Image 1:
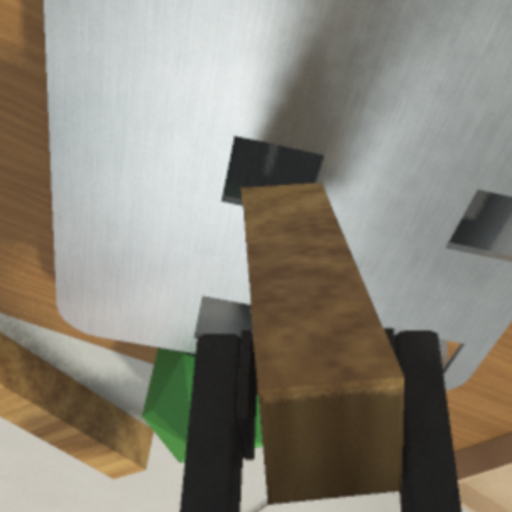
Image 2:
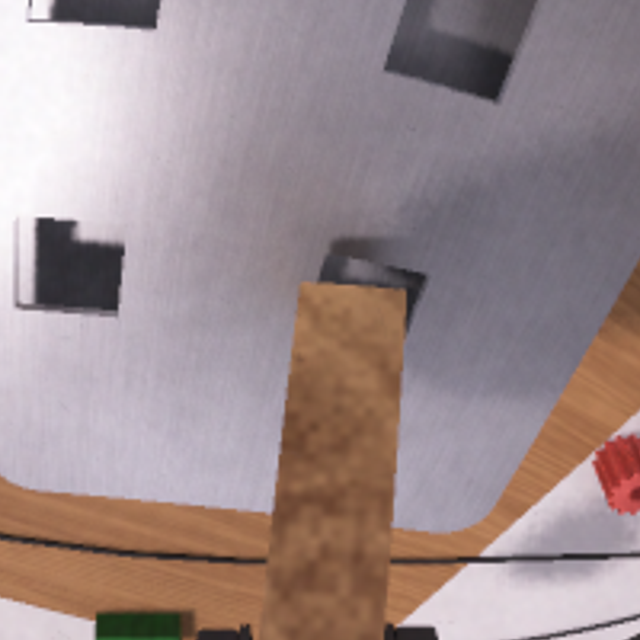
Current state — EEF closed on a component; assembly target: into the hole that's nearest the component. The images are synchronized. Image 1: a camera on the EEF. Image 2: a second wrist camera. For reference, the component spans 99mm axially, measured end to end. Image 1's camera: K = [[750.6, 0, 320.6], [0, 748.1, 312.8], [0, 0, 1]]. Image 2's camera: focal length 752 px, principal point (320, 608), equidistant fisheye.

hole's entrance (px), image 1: (271, 179)
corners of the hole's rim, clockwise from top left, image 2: (326, 253), (431, 275), (398, 358), (300, 341)
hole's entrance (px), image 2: (364, 308)
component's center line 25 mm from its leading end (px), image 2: (342, 417)
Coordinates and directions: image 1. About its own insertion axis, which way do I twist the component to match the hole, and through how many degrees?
Clockwise, through 15 degrees.
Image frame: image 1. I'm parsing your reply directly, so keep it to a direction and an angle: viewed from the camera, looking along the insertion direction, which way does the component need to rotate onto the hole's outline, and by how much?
clockwise 15°
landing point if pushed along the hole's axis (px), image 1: (286, 196)
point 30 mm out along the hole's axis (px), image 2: (381, 390)
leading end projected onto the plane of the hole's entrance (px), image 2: (347, 286)
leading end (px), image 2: (352, 311)
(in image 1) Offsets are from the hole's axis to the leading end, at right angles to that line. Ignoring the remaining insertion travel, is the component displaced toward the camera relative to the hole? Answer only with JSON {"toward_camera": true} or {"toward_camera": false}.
{"toward_camera": false}
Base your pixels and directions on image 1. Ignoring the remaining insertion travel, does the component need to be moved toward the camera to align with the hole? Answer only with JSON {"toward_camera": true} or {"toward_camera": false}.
{"toward_camera": true}
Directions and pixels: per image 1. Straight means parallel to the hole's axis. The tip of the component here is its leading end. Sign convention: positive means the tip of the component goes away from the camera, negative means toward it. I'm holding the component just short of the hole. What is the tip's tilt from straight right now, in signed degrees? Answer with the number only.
26
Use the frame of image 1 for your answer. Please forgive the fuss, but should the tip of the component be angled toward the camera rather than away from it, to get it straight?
Yes
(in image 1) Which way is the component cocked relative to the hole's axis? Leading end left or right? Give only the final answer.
left
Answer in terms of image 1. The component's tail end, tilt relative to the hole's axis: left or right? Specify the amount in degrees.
6° right
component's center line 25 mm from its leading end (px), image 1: (291, 258)
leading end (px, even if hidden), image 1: (283, 222)
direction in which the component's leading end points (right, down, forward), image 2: [0.09, -0.98, 0.17]
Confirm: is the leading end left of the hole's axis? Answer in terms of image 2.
yes
